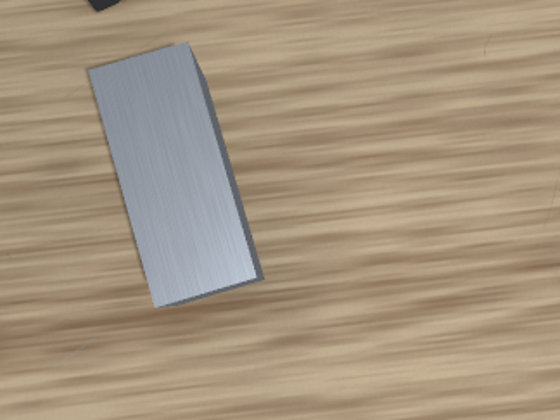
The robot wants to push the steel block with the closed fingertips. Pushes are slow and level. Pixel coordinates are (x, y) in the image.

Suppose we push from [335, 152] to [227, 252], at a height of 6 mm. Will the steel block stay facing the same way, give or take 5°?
No
